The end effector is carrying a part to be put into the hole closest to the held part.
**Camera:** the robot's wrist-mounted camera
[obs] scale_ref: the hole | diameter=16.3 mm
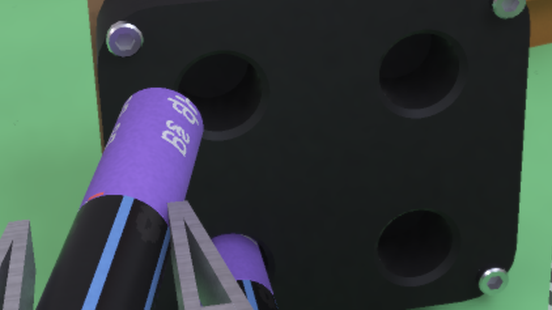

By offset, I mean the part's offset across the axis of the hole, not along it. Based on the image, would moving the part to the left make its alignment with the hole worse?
Yes
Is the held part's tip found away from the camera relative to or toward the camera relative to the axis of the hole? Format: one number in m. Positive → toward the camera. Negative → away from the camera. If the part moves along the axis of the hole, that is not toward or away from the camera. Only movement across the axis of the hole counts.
0.0064
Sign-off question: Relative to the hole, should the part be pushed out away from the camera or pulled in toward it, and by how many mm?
Out away from the camera, 6.4 mm
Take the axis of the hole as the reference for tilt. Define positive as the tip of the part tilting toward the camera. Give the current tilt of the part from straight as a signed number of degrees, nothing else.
4
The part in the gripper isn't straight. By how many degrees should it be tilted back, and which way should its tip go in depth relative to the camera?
4°, tip away from the camera
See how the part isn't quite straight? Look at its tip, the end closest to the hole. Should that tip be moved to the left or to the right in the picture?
Left
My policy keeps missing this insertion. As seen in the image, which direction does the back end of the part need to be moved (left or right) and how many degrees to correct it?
Right, 18 degrees
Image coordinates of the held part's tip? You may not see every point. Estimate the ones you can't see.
(162, 122)
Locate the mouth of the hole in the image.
(221, 96)
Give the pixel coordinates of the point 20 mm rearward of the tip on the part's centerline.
(134, 201)
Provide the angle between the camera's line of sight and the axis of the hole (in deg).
28
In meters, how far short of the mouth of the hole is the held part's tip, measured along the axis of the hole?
0.0154 m
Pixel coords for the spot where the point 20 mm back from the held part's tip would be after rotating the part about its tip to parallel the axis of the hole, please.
(173, 188)
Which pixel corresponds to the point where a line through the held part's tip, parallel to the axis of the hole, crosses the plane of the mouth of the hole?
(155, 81)
